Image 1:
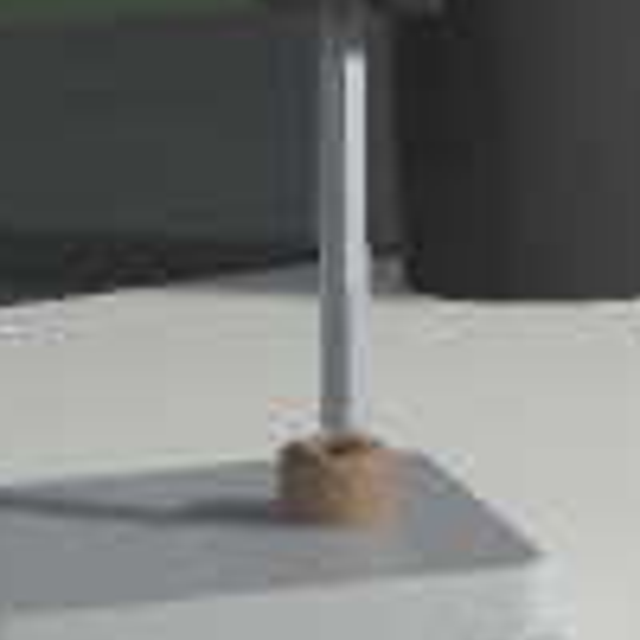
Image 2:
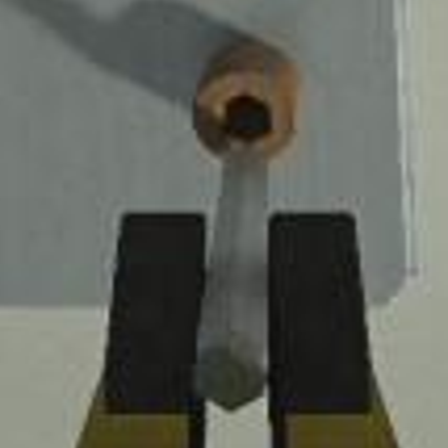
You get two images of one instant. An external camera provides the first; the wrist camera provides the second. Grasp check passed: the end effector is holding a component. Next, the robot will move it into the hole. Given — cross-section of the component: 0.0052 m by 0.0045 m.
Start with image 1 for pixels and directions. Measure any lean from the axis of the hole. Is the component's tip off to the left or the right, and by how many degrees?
The left, 2°

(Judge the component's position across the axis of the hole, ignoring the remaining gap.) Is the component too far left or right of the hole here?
right

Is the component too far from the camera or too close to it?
Too close to the camera, by 4.3 mm.

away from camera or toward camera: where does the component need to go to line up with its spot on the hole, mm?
away from camera, 4.3 mm

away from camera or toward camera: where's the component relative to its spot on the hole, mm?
toward camera, 4.3 mm

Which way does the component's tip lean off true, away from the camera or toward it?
Toward

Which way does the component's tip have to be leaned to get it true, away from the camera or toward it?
Away

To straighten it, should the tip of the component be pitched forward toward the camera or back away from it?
The tip should be pitched back away from the camera.
